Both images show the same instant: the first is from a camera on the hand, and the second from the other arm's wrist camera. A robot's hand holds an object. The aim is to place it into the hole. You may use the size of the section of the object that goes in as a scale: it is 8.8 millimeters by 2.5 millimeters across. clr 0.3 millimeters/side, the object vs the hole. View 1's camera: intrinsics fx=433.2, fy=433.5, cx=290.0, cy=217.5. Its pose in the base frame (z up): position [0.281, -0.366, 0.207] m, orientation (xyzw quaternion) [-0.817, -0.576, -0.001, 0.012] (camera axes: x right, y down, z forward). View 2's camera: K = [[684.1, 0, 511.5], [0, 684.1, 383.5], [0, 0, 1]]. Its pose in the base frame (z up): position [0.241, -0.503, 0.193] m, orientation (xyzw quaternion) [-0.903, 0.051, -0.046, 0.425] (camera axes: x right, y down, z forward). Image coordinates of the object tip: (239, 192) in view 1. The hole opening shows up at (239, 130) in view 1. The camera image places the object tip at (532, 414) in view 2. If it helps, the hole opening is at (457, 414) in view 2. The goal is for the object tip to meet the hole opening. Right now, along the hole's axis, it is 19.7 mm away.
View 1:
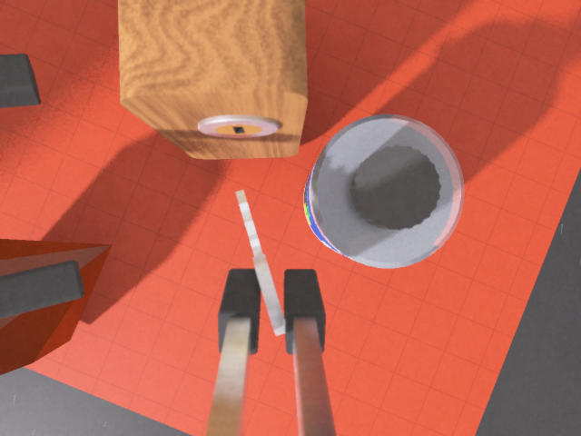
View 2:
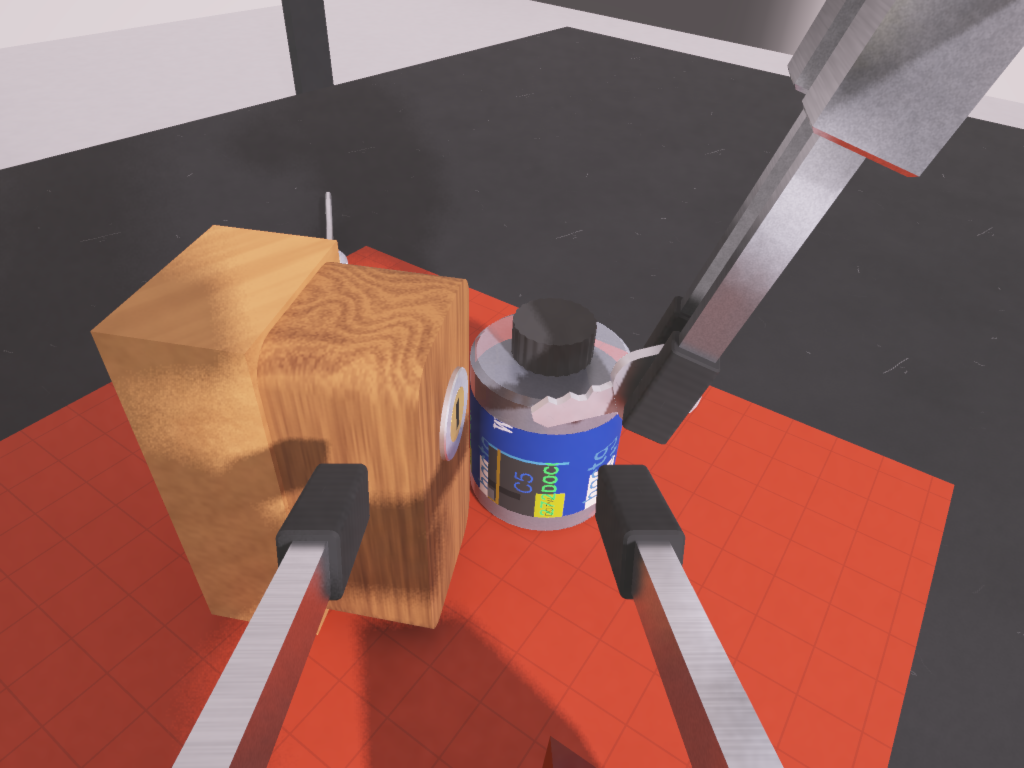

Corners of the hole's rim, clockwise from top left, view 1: (232, 126), (242, 126), (245, 133), (235, 133)
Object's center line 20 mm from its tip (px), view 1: (258, 254)
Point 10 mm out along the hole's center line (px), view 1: (239, 162)
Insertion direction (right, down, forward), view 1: [-0.03, -1.00, 0.02]
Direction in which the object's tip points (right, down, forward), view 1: [-0.30, -0.92, 0.26]
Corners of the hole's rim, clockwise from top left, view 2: (458, 396), (459, 423), (456, 431), (455, 404)
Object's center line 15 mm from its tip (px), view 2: (589, 401)
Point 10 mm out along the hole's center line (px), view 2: (494, 419)
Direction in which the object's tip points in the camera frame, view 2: [-0.97, 0.23, 0.06]
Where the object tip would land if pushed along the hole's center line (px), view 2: (457, 403)
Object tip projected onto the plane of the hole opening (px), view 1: (238, 127)
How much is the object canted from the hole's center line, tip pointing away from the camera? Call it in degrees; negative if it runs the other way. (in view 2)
-1.9
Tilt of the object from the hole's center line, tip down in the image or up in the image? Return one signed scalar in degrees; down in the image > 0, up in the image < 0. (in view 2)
21.4
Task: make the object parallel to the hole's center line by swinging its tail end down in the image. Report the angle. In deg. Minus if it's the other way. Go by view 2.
21.4
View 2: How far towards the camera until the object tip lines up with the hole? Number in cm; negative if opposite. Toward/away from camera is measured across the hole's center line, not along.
-0.25
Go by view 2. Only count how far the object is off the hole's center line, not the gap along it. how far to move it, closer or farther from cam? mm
farther, 2.5 mm
